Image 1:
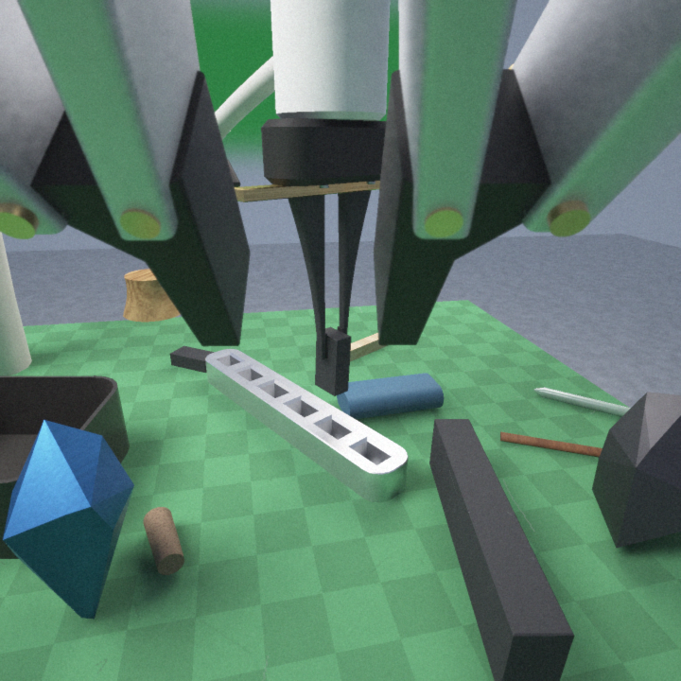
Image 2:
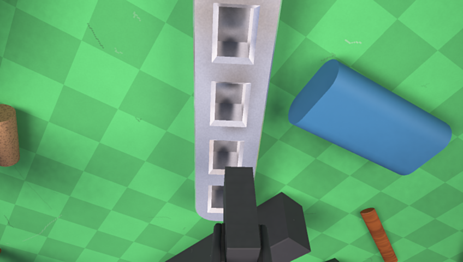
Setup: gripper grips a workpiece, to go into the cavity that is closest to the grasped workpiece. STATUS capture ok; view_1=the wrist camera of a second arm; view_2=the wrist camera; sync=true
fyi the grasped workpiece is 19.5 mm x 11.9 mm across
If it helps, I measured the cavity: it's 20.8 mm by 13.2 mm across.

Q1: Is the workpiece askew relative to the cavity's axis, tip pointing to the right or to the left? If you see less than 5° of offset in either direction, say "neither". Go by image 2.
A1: neither
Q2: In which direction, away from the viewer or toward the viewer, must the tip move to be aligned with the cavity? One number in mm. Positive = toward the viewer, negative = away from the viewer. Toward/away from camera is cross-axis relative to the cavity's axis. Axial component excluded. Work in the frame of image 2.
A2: -9
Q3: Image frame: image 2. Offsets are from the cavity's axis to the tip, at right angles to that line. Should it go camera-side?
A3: No.
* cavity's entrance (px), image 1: [334, 426]
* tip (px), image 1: [331, 388]
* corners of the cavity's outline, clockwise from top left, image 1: [316, 423], [331, 416], [353, 429], [338, 437]
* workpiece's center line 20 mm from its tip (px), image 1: [332, 360]
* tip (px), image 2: [237, 180]
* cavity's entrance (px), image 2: [225, 158]
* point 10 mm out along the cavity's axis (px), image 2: [225, 172]
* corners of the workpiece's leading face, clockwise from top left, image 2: [225, 165], [252, 166], [248, 194], [223, 194]
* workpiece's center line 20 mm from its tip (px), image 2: [239, 218]
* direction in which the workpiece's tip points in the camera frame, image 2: [-0.03, -0.67, 0.74]
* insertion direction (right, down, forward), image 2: [-0.01, -0.65, 0.76]
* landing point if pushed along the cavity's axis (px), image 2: [236, 145]
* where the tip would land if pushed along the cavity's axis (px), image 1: [331, 418]
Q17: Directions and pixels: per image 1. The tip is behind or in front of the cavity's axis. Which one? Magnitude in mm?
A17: behind, 10 mm
